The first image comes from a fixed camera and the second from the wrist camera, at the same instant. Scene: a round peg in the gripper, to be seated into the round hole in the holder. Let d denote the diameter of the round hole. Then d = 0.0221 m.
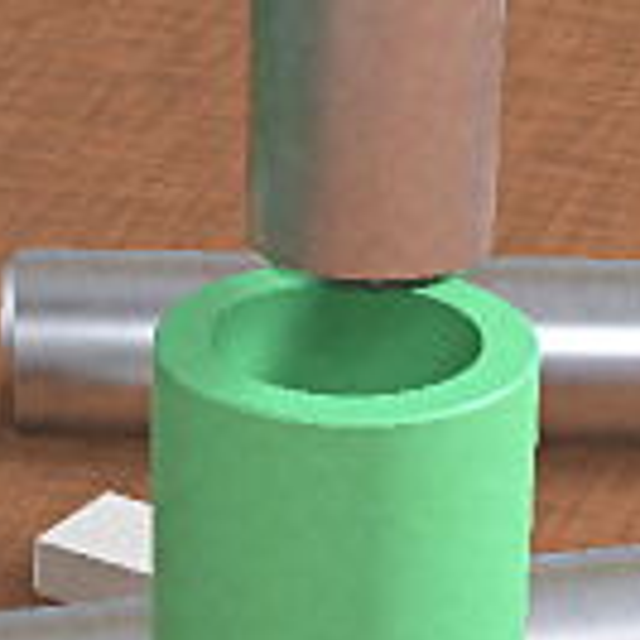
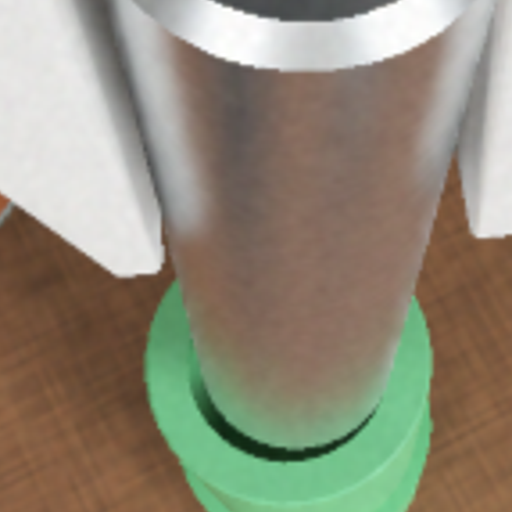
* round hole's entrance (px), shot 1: (347, 338)
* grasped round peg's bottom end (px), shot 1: (368, 255)
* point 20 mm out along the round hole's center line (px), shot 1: (355, 95)
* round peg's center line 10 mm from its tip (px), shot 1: (372, 130)
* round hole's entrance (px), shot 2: (288, 360)
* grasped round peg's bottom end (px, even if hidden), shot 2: (296, 355)
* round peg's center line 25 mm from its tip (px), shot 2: (297, 286)
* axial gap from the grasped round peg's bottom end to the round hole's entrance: 7 mm
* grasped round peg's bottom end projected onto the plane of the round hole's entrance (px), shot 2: (299, 368)
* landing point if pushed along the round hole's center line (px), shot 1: (365, 337)
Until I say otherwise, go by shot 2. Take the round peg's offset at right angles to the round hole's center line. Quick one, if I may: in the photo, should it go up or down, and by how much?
Up, 1 mm
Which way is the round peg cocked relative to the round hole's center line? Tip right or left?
left
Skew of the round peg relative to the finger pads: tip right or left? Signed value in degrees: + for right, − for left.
-3
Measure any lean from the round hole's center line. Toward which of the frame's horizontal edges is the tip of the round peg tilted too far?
Toward the bottom edge
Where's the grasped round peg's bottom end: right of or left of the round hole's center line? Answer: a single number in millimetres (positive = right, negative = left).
1
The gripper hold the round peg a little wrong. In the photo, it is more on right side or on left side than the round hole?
Right side
